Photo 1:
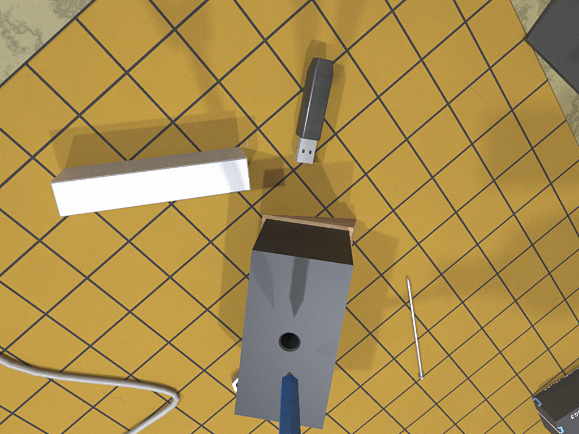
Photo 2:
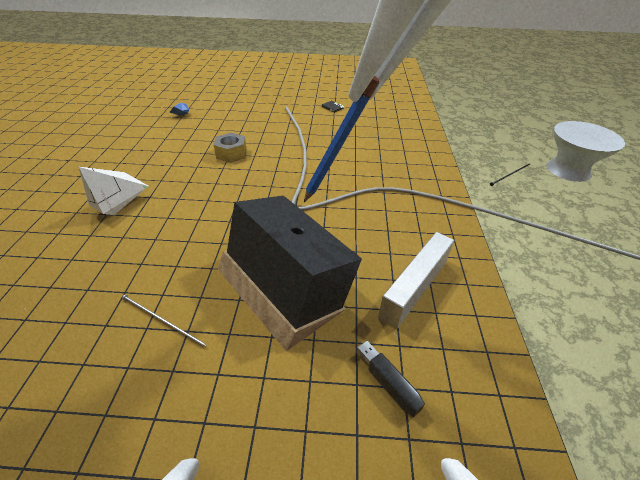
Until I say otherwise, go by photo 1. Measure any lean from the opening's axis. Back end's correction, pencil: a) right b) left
b

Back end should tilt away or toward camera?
away

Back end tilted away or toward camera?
toward

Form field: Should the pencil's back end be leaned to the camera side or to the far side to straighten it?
The back end should be leaned 18° to the far side.

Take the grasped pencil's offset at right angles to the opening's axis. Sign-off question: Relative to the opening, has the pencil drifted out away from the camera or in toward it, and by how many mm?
In toward the camera, 0.9 mm

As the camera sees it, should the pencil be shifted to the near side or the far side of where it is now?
the far side

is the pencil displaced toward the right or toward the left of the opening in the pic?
toward the right

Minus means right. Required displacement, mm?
1.9 mm
